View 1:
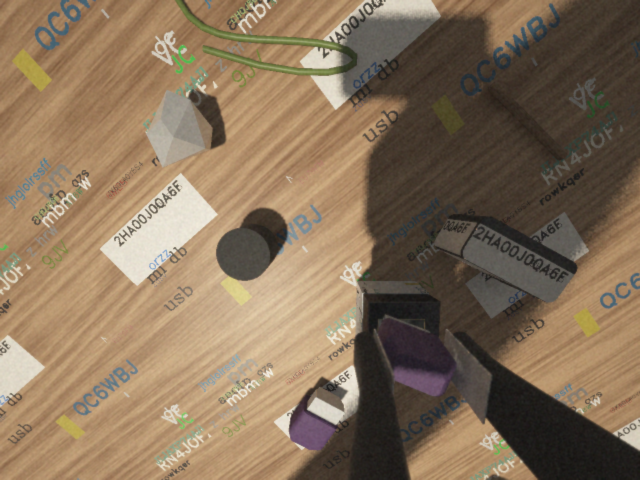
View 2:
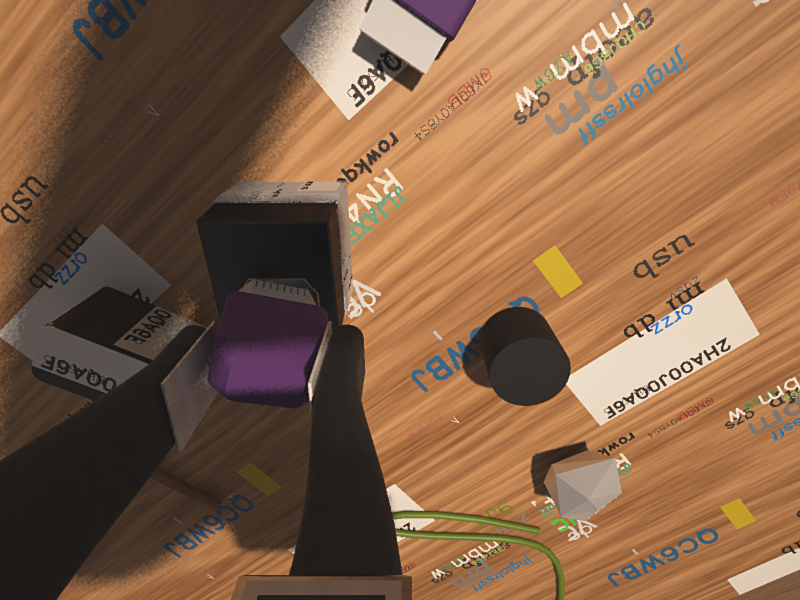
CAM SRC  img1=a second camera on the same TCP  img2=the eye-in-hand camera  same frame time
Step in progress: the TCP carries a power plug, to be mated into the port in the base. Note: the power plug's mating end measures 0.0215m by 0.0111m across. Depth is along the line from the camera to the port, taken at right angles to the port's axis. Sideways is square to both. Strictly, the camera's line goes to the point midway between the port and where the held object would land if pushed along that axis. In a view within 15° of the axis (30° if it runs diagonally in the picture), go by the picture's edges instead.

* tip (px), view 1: [402, 332]
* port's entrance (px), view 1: [401, 331]
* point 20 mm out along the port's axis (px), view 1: [416, 350]
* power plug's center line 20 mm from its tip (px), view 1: [409, 352]
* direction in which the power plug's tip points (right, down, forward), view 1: [0.17, -0.07, 0.98]
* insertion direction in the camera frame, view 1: [0.00, -0.08, 1.00]
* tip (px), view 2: [277, 300]
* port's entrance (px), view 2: [279, 297]
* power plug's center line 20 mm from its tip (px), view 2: [272, 342]
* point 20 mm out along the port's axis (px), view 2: [261, 338]
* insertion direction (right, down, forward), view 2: [0.01, -0.51, 0.86]
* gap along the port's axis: 1.9 mm
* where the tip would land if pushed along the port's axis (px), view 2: [279, 297]
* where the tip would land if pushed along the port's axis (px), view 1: [401, 331]
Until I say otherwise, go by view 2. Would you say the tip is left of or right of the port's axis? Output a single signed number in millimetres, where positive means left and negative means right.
0.0
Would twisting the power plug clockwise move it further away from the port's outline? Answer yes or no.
Yes
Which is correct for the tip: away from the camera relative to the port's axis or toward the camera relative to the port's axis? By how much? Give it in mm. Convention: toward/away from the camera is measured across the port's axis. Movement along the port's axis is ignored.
0.0 mm
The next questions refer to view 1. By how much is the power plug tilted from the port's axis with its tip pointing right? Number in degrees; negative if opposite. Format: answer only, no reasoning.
+10
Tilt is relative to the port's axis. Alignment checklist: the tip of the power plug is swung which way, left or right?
right
